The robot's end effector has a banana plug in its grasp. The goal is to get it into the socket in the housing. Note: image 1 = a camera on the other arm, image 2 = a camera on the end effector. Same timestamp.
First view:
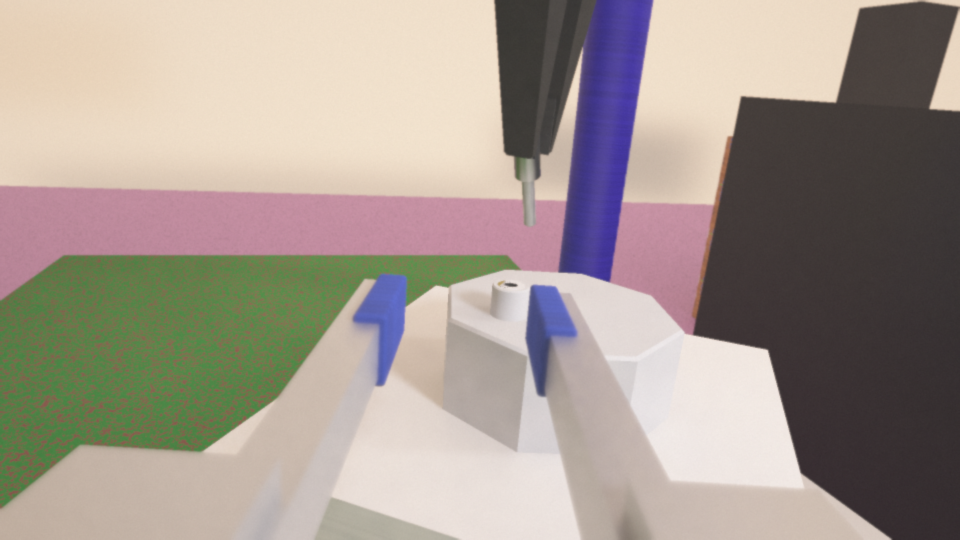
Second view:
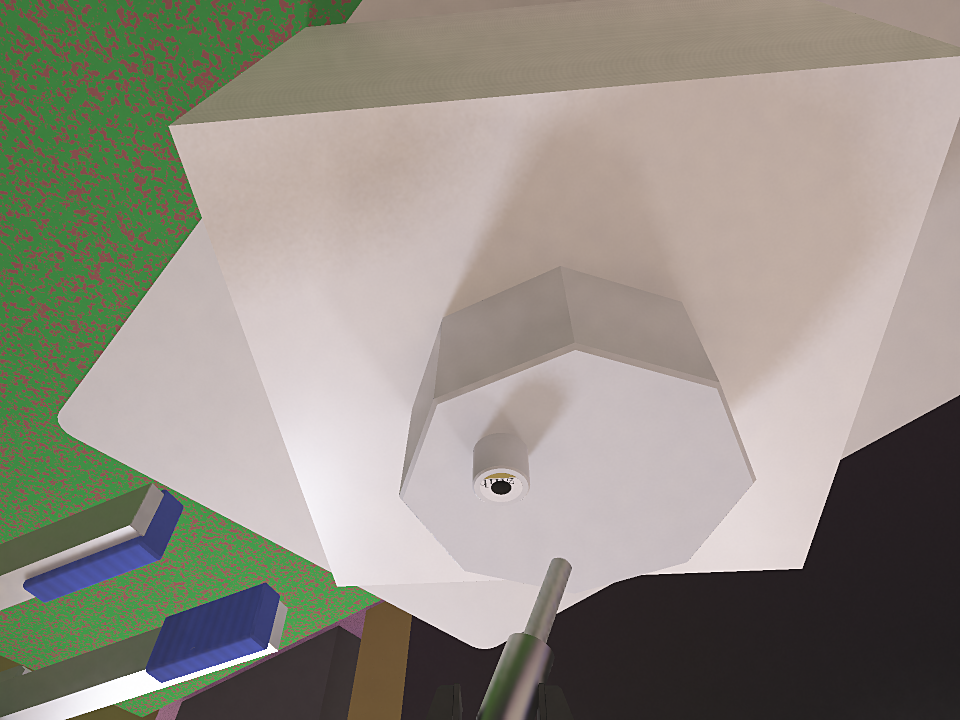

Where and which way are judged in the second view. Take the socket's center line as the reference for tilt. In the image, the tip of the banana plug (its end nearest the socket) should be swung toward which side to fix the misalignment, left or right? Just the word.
left
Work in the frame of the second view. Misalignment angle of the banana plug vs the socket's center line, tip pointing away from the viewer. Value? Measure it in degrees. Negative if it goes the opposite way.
2
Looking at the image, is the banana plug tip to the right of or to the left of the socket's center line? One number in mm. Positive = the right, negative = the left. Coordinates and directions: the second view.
11
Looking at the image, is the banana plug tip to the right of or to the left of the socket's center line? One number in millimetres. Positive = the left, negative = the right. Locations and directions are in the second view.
-11
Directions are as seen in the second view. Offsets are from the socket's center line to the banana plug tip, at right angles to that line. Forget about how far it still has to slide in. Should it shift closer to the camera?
Yes
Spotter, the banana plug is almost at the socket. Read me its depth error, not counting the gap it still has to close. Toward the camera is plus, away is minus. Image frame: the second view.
-1 mm
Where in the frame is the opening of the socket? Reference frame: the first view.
(511, 285)
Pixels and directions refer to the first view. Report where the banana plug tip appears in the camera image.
(529, 224)
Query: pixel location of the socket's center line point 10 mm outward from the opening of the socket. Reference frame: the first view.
(514, 255)
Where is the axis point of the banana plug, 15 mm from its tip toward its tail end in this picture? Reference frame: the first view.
(528, 184)
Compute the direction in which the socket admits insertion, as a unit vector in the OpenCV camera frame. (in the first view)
[-0.08, 0.95, 0.31]
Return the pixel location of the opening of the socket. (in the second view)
(501, 487)
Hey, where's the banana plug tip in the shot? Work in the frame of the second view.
(562, 562)
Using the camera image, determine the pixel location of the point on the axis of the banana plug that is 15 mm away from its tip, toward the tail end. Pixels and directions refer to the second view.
(536, 633)
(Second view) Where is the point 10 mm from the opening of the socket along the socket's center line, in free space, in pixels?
(501, 526)
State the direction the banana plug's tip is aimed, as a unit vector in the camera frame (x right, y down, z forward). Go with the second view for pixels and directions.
[0.39, -0.54, 0.75]
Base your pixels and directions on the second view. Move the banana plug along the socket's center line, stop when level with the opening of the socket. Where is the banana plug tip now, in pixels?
(554, 489)
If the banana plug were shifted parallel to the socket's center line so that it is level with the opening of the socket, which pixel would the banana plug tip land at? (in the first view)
(524, 276)
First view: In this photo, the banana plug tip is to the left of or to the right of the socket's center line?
right
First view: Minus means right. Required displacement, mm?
4 mm
